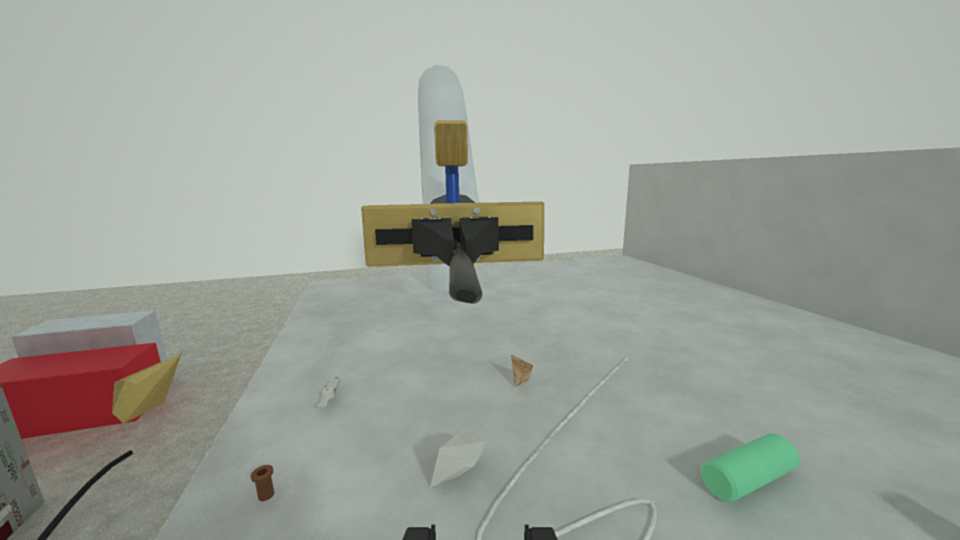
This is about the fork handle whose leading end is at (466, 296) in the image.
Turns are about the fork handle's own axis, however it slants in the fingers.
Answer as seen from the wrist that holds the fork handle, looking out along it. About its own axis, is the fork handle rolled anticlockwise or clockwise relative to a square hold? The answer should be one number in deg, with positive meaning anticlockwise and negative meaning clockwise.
14
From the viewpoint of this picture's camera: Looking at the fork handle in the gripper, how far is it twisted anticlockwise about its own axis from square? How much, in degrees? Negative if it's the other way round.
-14
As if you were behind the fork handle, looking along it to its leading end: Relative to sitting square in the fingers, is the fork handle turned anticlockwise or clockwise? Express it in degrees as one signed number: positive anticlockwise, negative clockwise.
14
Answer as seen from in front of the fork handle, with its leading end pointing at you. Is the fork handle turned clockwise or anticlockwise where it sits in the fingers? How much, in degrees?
14° clockwise
